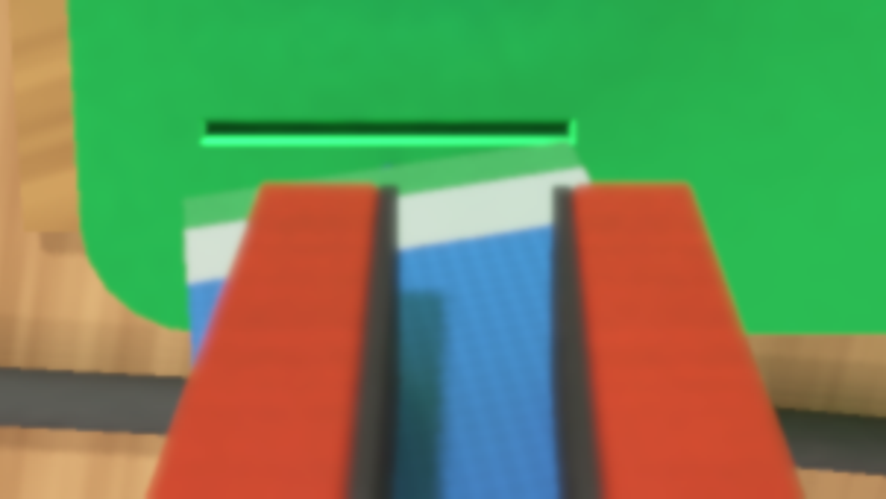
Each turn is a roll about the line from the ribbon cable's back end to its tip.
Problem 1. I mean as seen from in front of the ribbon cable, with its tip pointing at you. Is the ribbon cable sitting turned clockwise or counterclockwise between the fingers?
Clockwise
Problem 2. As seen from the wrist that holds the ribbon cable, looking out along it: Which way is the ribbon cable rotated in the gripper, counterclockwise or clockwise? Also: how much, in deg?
4° counterclockwise
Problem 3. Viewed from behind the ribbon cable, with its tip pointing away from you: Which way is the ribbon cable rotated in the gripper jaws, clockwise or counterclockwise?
Counterclockwise
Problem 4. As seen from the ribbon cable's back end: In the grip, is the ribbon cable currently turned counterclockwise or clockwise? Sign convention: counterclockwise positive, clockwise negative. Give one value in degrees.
4
